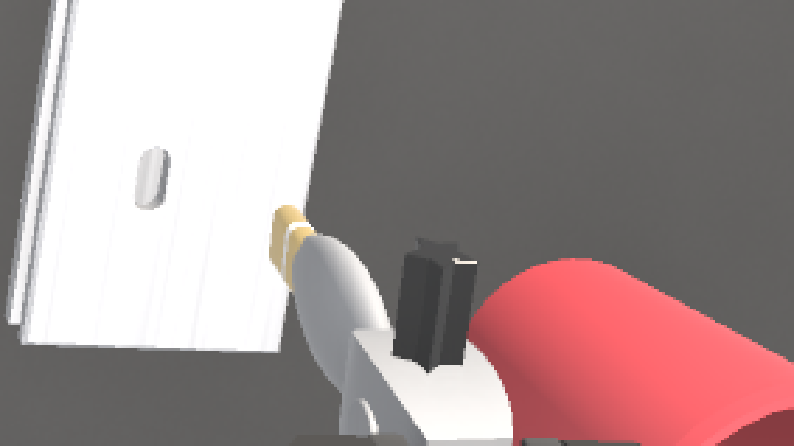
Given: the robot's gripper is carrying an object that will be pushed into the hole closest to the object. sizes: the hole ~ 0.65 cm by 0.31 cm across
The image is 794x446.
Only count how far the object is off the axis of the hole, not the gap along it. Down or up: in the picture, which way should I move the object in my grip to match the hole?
down
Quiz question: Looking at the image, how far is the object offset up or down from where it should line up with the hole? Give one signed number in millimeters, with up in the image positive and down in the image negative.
+5 mm
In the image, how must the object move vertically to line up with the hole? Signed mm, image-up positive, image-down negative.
-5 mm
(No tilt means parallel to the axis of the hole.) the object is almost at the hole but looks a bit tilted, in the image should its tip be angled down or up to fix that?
its tip should be angled down.
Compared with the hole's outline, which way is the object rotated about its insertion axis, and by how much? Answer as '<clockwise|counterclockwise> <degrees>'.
counterclockwise 6
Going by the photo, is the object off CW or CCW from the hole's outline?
It's off 6° CCW.
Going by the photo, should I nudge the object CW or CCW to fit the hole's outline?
Nudge it 6° CW.
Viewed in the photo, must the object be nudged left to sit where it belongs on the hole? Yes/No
Yes
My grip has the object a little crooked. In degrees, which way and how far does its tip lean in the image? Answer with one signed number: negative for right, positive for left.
-4°
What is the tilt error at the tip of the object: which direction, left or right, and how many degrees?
Right, 4°
